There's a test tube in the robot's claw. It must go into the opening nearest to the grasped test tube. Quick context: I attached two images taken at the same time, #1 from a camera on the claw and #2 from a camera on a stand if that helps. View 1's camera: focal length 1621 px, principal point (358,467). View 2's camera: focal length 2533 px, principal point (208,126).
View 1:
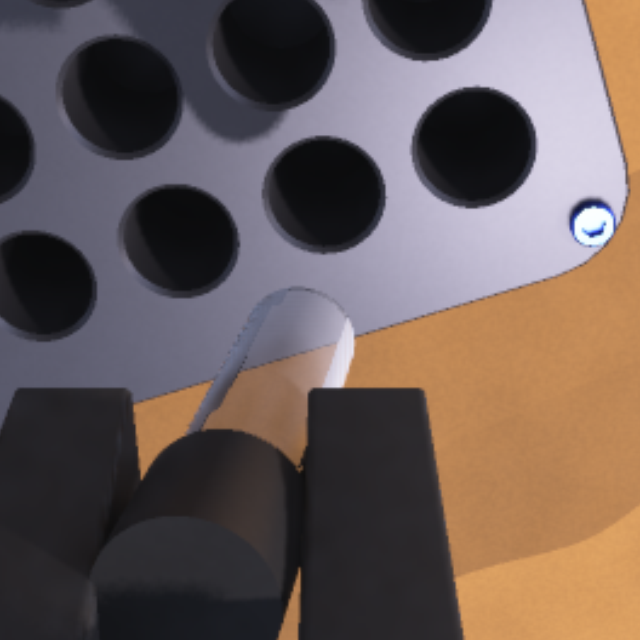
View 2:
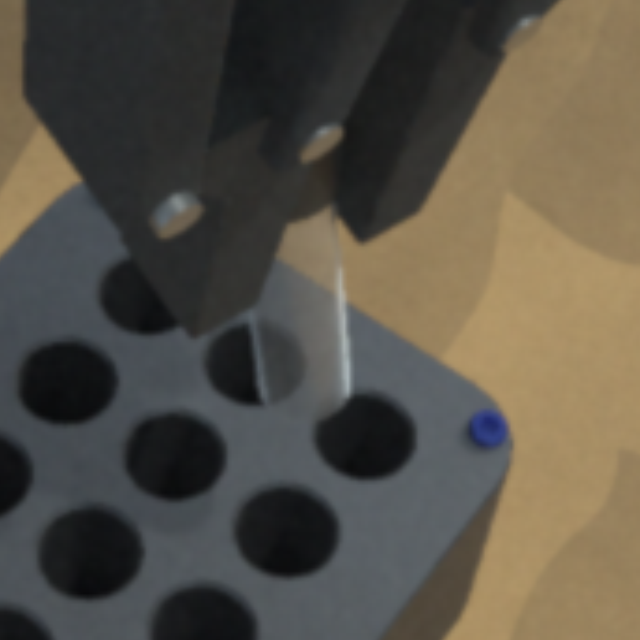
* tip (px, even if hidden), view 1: (300,337)
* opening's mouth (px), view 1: (324,196)
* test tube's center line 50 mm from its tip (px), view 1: (197,575)
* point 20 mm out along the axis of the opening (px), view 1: (320,263)
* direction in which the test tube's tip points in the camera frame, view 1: [0.10, -0.39, 0.92]
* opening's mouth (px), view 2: (285,529)
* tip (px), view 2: (305,387)
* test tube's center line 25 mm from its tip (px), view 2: (291,259)
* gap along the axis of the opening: 37 mm
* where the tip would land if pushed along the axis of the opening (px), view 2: (279,539)
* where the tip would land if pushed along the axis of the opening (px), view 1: (310,202)
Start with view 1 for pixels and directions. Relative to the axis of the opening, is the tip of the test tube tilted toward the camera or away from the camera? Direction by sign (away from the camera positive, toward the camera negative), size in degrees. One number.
6
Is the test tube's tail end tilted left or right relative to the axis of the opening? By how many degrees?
left, 6°
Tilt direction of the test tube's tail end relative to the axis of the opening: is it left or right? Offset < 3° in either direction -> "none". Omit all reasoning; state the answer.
left
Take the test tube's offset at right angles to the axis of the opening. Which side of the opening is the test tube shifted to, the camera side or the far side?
The far side, 1 mm.
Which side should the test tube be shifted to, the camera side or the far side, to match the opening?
The camera side, 1 mm.
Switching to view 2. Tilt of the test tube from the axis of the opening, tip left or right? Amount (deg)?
right, 9°
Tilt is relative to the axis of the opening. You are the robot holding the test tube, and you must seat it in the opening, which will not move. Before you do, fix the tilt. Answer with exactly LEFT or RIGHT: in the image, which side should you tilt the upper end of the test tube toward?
RIGHT
